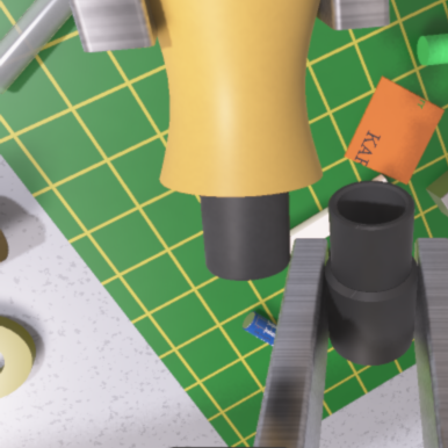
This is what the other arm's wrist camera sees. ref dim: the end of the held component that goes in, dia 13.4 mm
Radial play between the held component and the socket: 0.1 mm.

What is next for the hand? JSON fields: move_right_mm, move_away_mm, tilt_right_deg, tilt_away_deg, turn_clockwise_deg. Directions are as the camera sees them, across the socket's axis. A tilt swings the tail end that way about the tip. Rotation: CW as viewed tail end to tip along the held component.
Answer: {"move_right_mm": 22.3, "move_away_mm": 17.8, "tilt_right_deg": -4, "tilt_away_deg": -16, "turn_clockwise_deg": 0}
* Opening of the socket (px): [371, 202]
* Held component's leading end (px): [249, 263]
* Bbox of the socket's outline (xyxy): [336, 184, 405, 222]
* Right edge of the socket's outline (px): [405, 199]
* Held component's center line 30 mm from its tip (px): [238, 71]
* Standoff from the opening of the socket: 2.0 mm
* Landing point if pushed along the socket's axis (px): [250, 272]
